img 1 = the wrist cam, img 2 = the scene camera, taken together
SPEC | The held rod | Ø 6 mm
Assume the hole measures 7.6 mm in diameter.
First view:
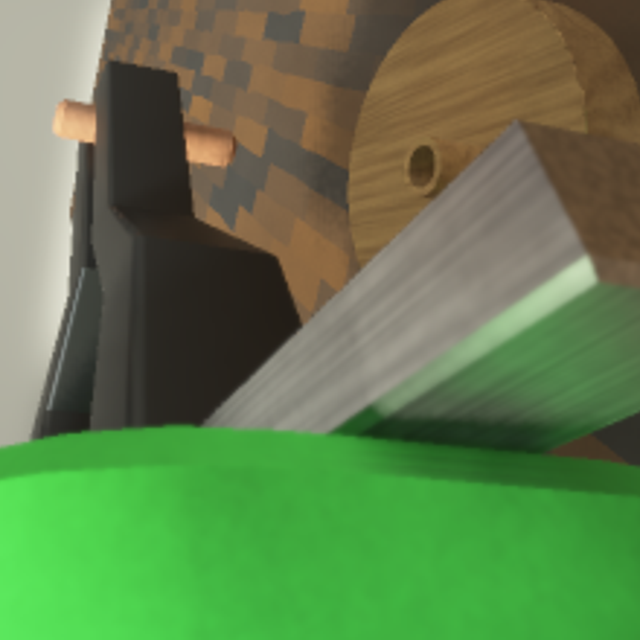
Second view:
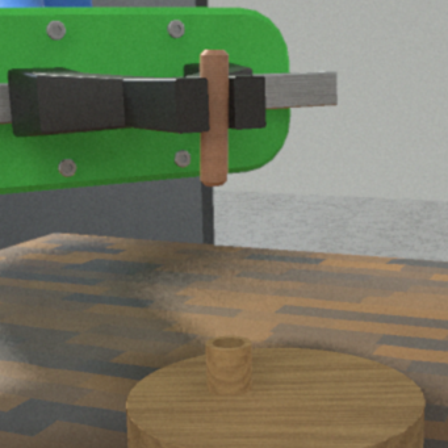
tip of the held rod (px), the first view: (232, 149)
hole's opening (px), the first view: (421, 166)
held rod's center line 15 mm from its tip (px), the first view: (142, 132)
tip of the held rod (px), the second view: (214, 185)
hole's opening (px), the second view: (228, 342)
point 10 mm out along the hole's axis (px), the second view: (227, 300)
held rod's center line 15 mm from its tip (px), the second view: (214, 116)
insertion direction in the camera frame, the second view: [0.02, 0.97, 0.26]
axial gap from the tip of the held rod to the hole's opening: 35.8 mm
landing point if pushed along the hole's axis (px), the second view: (218, 338)
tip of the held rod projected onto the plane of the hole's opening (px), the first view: (430, 184)
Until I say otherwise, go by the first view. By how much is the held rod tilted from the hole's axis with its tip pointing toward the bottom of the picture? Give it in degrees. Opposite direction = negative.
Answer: 0.5
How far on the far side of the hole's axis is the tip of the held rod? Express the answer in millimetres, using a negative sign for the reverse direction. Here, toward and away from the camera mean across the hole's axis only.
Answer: -3.4
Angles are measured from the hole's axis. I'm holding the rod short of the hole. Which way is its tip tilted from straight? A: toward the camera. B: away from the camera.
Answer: A
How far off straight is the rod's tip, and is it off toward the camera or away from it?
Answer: 2.1°, toward the camera
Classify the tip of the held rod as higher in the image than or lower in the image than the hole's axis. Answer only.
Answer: lower
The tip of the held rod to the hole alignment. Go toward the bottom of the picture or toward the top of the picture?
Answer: up
